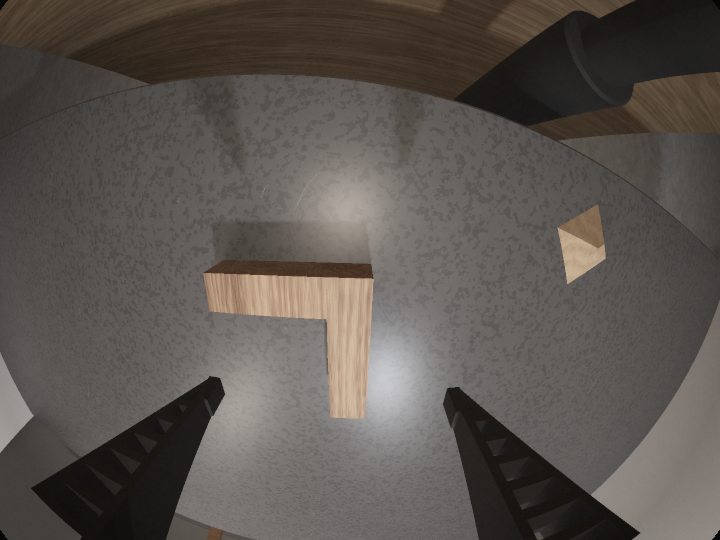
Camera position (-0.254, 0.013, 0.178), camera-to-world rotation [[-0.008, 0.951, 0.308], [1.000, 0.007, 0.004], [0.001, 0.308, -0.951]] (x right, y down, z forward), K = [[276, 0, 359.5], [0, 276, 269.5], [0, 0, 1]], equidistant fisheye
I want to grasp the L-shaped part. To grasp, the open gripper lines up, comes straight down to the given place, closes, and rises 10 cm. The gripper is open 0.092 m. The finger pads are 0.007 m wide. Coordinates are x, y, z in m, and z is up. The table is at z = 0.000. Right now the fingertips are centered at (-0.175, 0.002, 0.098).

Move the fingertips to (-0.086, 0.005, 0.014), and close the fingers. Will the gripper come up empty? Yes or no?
No

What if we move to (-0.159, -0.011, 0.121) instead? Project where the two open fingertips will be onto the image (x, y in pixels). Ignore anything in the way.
(189, 442) and (417, 465)

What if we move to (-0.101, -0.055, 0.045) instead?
(209, 403) and (327, 419)

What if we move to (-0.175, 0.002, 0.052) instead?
(256, 332) and (423, 338)

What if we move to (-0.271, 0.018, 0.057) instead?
(267, 145) and (473, 153)

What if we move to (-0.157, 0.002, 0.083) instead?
(243, 392) and (430, 400)

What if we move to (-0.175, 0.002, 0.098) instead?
(223, 386) and (444, 396)

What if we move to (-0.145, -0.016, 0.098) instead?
(208, 424) and (394, 442)
